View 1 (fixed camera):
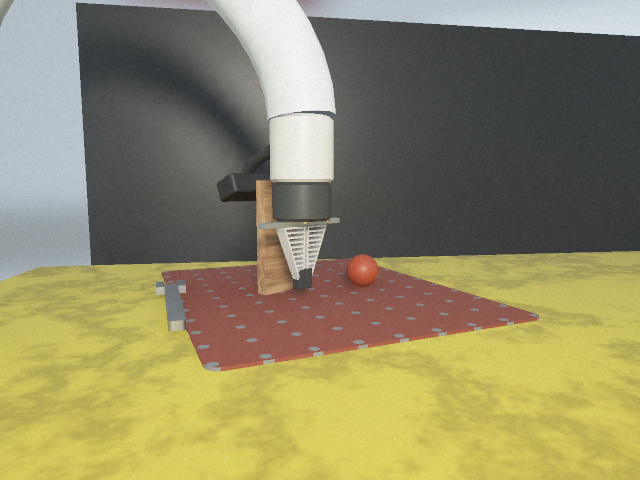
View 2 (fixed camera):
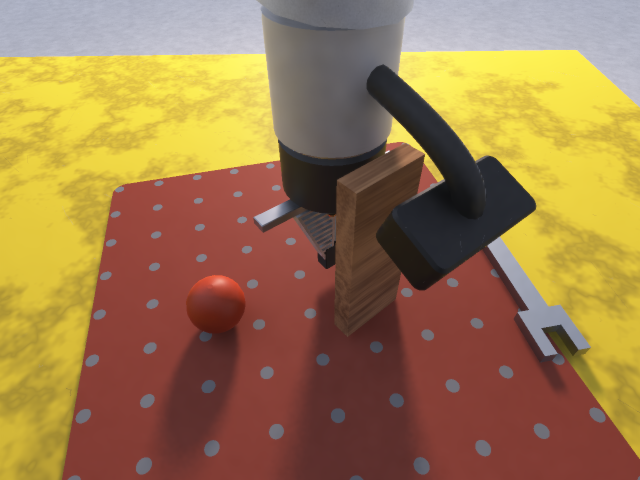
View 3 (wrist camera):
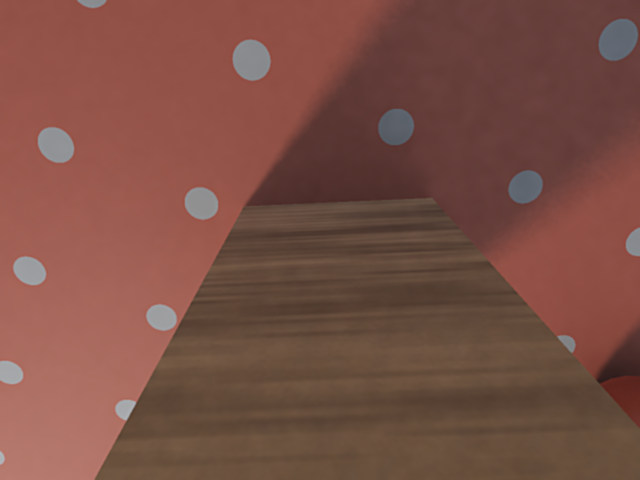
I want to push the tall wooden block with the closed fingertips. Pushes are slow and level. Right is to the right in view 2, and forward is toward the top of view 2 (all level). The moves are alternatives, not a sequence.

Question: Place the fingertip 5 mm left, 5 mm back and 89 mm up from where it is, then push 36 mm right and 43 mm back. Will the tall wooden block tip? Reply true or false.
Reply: true

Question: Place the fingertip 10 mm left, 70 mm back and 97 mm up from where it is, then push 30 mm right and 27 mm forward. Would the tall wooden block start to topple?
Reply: Yes

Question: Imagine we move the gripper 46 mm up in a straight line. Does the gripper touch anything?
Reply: No
